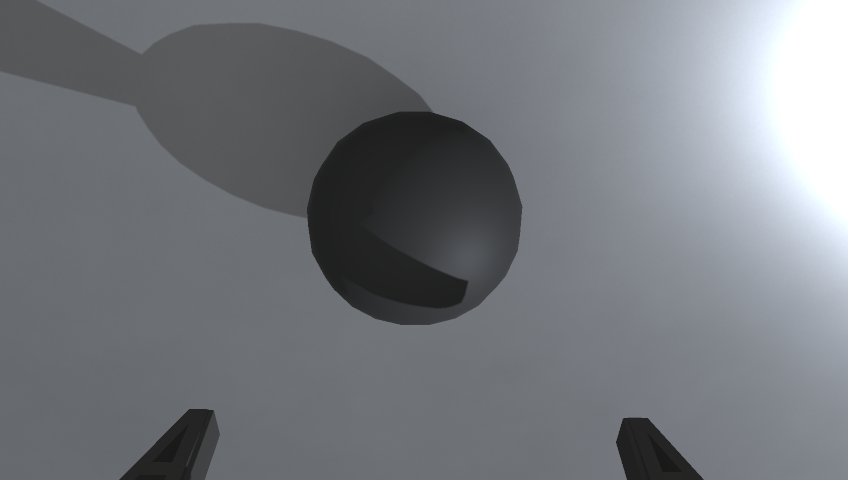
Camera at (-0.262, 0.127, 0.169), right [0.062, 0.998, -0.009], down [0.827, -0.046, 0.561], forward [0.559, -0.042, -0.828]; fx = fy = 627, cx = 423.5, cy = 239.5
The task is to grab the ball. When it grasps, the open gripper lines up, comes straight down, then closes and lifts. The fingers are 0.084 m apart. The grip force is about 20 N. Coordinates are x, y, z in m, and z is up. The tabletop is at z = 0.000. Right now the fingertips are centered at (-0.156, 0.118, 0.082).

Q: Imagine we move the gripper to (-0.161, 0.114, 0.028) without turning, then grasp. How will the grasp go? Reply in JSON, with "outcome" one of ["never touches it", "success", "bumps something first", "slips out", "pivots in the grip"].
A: {"outcome": "success"}

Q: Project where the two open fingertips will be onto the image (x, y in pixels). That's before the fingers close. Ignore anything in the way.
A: (252, 254) and (557, 260)

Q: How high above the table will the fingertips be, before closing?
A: 0.028 m

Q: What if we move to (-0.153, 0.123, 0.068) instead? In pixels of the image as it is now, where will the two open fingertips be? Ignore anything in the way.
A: (256, 382) and (623, 390)

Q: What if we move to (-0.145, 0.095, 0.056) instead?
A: (167, 374) and (497, 381)

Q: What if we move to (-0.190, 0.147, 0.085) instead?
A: (330, 300) and (817, 310)

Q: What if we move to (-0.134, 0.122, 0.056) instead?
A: (280, 399) and (600, 405)

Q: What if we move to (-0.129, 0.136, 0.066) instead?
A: (329, 439) and (661, 445)

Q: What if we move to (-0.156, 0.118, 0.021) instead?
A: (276, 253) and (566, 259)
